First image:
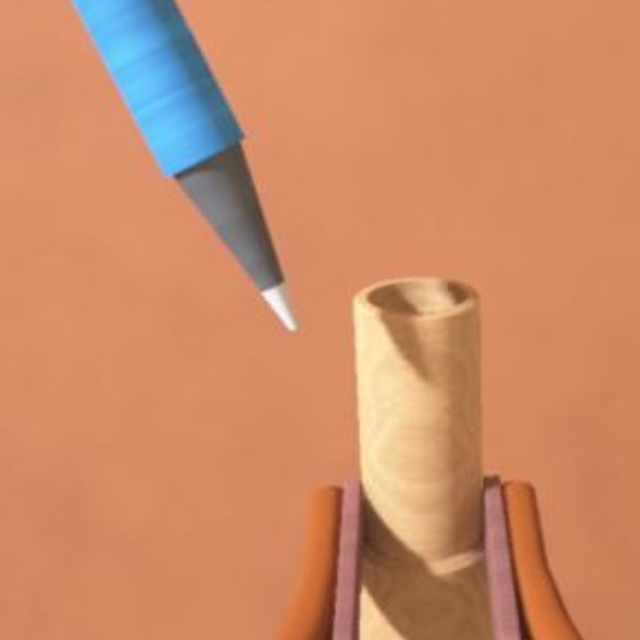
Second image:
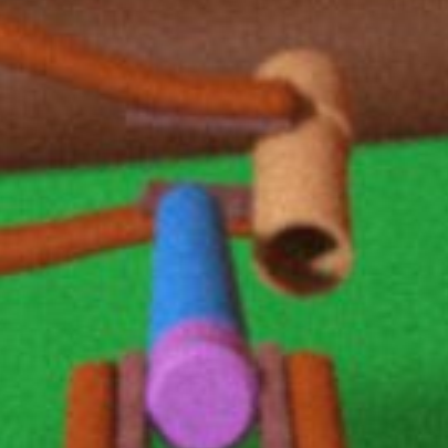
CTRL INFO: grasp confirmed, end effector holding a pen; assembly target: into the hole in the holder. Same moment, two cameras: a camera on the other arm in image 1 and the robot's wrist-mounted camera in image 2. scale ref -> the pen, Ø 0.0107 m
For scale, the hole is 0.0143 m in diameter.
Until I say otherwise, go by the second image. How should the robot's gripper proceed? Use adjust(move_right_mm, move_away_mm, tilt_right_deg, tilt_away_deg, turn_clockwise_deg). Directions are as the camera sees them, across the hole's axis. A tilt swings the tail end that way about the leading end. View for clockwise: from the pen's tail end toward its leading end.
adjust(20.0, 13.5, -3, 25, 0)
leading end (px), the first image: (294, 328)
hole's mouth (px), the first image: (416, 295)
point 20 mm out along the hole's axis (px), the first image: (412, 156)
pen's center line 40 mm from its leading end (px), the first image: (141, 33)
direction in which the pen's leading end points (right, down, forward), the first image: [0.44, 0.89, 0.16]
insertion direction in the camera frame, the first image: [0.03, 0.96, 0.27]
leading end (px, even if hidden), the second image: (189, 196)
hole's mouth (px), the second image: (302, 258)
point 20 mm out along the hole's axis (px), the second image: (303, 328)
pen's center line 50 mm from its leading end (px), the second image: (193, 247)
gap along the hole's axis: 2.5 mm
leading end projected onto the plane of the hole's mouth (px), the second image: (190, 188)
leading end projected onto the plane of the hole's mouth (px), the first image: (295, 346)
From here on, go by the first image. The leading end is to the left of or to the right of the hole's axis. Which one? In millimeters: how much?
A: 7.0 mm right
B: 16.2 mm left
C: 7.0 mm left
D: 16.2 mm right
B
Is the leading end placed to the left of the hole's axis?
yes
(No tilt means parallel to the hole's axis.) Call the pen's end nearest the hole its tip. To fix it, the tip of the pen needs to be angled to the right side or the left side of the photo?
It needs to be angled to the left side.
